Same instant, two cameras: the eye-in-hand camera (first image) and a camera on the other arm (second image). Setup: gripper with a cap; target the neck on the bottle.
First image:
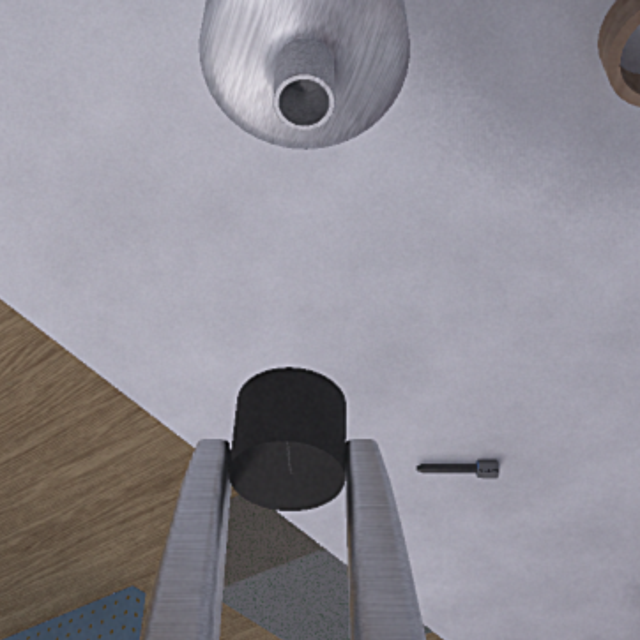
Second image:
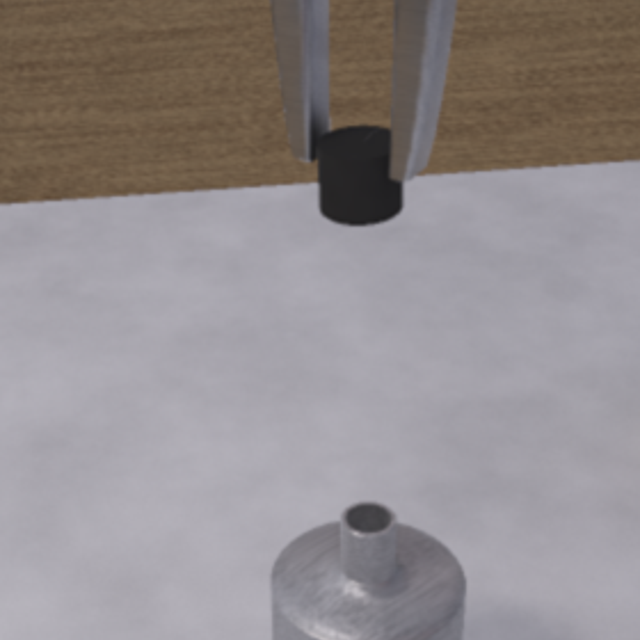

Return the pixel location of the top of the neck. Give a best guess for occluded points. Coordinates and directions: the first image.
[304, 103]
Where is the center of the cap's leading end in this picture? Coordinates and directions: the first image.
[291, 403]
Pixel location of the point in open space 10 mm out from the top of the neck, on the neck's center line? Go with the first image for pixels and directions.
[303, 128]
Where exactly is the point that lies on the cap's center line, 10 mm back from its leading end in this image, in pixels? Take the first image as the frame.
[288, 453]
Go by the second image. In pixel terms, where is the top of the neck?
[368, 518]
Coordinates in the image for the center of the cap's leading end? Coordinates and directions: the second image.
[361, 207]
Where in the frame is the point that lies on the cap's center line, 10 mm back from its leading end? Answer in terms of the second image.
[360, 163]
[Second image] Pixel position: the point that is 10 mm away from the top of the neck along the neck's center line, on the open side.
[369, 485]
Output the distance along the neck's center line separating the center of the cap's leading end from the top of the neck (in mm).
84.2 mm
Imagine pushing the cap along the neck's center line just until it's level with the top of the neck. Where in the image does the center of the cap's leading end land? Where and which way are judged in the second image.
[357, 523]
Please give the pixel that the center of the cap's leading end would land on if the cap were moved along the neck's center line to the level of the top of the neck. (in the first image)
[297, 115]
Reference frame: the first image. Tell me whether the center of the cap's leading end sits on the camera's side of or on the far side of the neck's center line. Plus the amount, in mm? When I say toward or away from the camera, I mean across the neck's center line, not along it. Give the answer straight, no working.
far side, 3.0 mm
